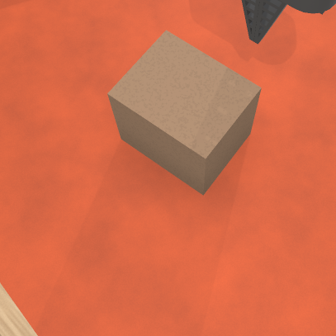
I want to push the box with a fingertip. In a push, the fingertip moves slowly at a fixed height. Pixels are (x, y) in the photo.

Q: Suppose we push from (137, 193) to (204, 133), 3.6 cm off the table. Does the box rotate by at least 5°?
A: Yes.
